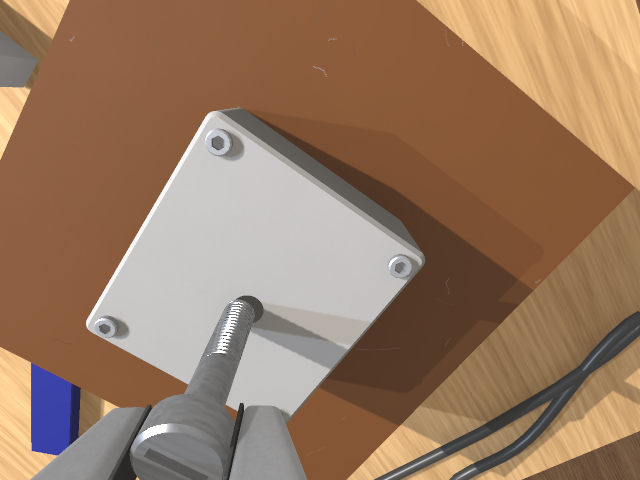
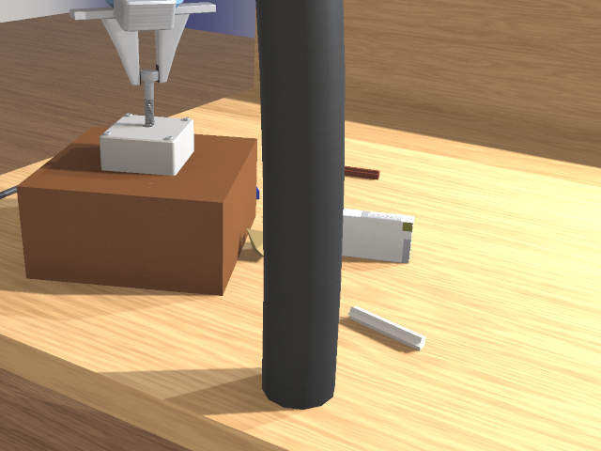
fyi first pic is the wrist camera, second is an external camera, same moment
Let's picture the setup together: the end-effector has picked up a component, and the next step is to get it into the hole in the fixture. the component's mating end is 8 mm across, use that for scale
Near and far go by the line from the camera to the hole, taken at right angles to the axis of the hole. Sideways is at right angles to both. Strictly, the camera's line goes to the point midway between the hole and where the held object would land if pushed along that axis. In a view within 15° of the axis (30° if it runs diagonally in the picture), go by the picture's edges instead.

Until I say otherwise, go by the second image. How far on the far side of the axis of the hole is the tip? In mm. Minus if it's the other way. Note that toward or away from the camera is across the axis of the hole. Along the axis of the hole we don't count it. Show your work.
The second image: tip at [149, 125], hole at [147, 125]
The first image: tip at [239, 312], hole at [247, 309]
Let g be the gap along the axis, d the offset away from the second image's camera, and s the offset to the right in the second image
s ≈ 1.7 mm
In the second image it looks 0.6 mm out along the axis: 0.96 g + 0.28 d = 0.6
In the first image it looks 1.2 mm out along the axis: 0.51 g + 0.86 d + 0.01 s = 1.2
Solving: g = 0.3 mm, d = 1.2 mm
Answer: 1.2
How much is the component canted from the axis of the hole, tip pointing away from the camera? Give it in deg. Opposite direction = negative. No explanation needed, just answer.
0
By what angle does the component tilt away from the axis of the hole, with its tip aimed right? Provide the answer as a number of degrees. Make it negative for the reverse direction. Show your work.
Tip at [149, 125]
30 mm back along its center line: [149, 90]
If it were straight, that would be at [148, 90]
The difference has a component of 0.7 px right
At about 1.23 px/mm, that's 0.7 / 1.23 = 0.6 mm
Its tail end leans asin(0.6 / 30) = 1° that way, so its tip points left
Answer: -1
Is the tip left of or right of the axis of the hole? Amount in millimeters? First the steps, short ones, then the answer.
Tip at [149, 125], hole at [147, 125]
Gap along the axis ≈ 0.2 mm
Pushed straight in, it lands at [149, 125]
Its miss has a component of 2.1 px right
Scale that way ≈ 1.21 px/mm
Offset = 2.1 / 1.21 = 1.7 mm
Answer: 1.7 mm right
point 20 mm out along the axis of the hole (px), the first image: [232, 357]
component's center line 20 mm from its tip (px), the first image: [220, 360]
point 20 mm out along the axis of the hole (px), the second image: [146, 102]
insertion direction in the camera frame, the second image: [-0.04, 0.92, 0.40]
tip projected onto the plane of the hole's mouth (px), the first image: [240, 312]
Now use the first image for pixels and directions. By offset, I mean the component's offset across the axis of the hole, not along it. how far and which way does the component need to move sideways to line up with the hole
1.7 mm right
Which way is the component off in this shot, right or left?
It's off to the left.
